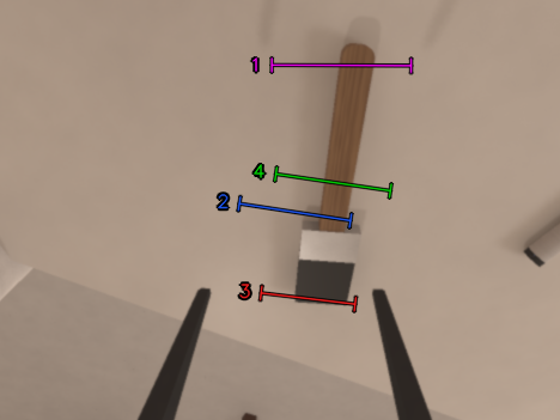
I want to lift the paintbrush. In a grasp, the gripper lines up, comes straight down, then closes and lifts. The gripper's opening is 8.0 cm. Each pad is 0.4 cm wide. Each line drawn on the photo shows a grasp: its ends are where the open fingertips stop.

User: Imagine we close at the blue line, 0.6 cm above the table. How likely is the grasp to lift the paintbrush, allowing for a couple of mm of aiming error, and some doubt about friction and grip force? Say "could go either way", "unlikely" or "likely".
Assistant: likely
